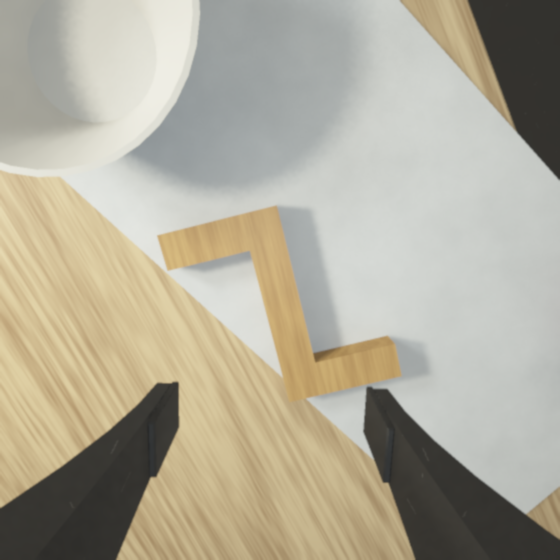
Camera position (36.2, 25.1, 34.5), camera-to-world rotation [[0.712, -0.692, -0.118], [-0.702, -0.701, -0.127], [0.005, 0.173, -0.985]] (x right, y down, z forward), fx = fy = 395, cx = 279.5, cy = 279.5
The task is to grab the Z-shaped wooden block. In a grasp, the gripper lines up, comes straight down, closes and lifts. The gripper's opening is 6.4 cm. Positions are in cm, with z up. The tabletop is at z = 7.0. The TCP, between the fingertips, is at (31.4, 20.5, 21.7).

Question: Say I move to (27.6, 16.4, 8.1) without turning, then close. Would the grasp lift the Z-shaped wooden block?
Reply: No

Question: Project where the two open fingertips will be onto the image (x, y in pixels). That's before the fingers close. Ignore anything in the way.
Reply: (232, 384) and (322, 386)

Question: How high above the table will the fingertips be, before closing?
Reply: 1.1 cm

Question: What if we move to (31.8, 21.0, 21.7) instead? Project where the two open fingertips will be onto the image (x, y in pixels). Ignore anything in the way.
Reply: (176, 386) and (363, 391)

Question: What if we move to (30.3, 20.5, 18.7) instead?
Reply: (179, 386) and (330, 390)

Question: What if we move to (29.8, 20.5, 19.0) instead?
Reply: (169, 397) and (322, 401)

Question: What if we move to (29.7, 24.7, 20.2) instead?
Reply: (75, 340) and (247, 345)

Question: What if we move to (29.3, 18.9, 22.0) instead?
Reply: (171, 477) and (353, 481)

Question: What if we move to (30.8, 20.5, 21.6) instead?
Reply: (168, 413) and (350, 418)

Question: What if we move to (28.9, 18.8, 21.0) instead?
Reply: (171, 466) and (340, 470)

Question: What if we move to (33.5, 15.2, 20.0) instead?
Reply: (322, 437) and (482, 441)
